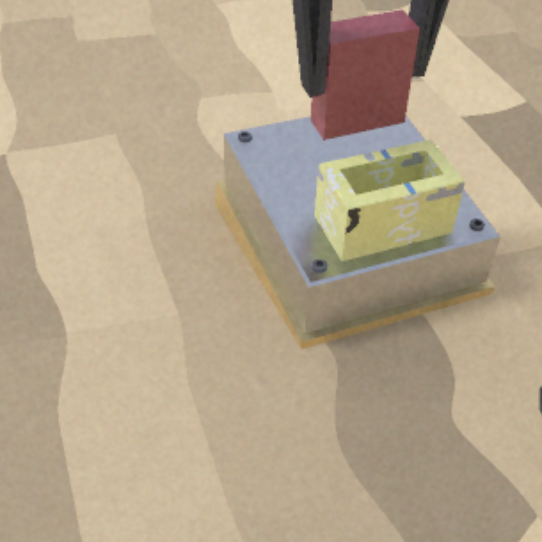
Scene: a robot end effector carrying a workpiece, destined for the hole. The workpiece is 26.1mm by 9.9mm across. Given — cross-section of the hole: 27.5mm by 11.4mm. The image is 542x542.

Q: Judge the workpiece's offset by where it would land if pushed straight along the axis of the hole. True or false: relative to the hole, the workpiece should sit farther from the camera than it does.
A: False

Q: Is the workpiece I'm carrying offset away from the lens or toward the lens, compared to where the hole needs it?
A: It's offset away from the lens.

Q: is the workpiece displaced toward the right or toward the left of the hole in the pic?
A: toward the left
